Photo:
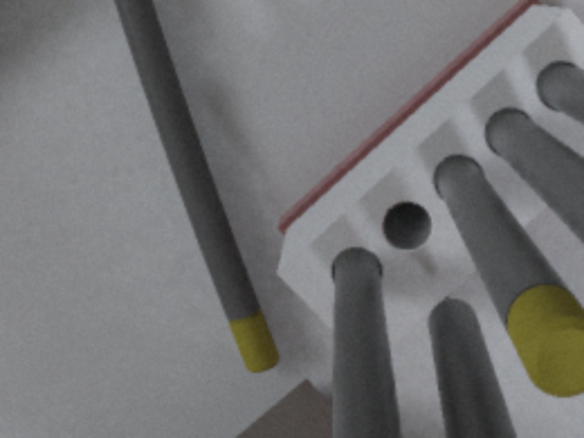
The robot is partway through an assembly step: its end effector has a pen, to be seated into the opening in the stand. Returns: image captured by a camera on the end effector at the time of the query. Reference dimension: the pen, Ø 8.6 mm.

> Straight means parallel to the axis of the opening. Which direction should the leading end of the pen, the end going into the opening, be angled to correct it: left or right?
left
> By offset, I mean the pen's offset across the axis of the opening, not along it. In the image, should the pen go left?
Yes
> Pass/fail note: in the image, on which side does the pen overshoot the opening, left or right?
Right
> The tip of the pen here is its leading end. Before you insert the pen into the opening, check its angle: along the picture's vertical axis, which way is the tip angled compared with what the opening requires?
Down
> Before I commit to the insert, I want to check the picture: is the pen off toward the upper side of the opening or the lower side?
It's off toward the lower side in the picture.
